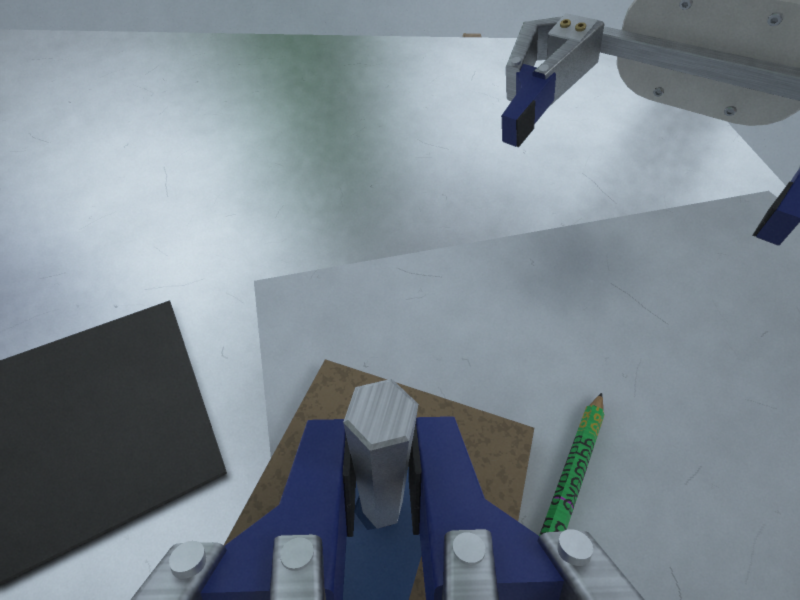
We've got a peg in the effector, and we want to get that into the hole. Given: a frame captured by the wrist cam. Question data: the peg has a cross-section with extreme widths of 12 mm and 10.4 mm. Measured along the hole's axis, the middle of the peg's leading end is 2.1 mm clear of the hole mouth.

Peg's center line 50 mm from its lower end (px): (382, 461)
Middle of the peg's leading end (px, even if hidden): (382, 507)

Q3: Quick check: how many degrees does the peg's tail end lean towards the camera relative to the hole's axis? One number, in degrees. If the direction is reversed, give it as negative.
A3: +6

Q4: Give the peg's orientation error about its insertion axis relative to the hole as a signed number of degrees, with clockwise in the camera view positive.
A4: -5°
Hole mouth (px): (376, 506)
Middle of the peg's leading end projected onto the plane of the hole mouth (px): (382, 509)
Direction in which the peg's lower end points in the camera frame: [-0.01, 0.56, 0.83]
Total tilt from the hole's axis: 6 degrees
